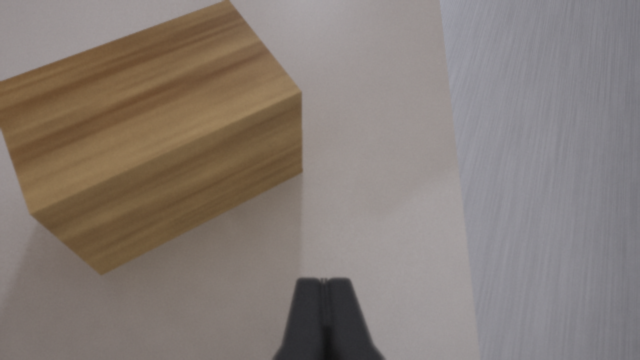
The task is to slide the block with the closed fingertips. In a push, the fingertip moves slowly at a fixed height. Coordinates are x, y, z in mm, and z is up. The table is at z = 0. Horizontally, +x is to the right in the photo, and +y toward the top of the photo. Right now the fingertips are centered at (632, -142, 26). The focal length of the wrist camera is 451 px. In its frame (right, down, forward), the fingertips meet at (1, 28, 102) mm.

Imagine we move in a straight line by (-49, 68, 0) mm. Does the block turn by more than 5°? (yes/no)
yes
